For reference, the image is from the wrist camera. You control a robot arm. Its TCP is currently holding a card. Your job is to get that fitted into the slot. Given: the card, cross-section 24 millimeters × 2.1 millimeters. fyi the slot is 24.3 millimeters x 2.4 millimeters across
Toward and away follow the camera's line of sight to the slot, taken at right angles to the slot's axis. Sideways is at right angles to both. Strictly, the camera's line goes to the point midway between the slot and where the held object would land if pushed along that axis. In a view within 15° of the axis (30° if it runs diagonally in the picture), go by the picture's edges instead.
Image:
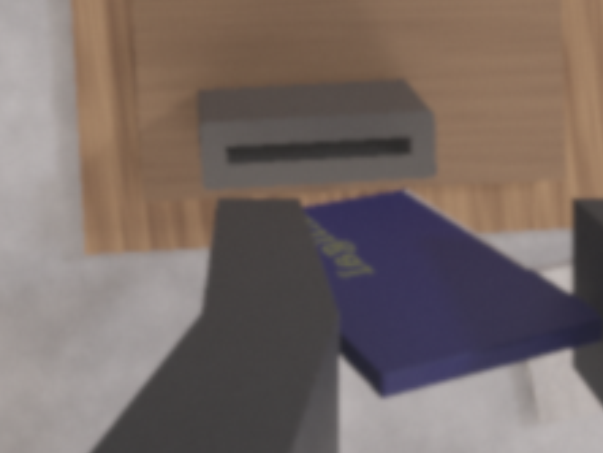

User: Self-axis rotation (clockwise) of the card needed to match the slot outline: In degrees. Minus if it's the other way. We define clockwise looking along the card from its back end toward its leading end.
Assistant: -3
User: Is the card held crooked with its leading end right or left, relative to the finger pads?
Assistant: left
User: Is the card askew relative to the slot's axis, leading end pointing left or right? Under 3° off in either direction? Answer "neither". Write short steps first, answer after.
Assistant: Leading end at (318, 211)
30 mm back along its center line: (487, 344)
If it were straight, that would be at (376, 368)
The difference has a component of 112.1 px right
At about 11.48 px/mm, that's 112.1 / 11.48 = 9.8 mm
Its back end leans asin(9.8 / 30) = 19° that way, so its leading end points left
=> left
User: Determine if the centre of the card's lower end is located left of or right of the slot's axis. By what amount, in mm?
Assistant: 2.8 mm left
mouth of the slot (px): (318, 150)
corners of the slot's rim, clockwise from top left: (225, 146), (410, 136), (411, 154), (226, 164)
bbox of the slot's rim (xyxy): [225, 136, 411, 164]
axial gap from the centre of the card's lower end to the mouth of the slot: 11.3 mm
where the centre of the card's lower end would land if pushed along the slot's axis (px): (304, 172)
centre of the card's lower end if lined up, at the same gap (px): (334, 187)
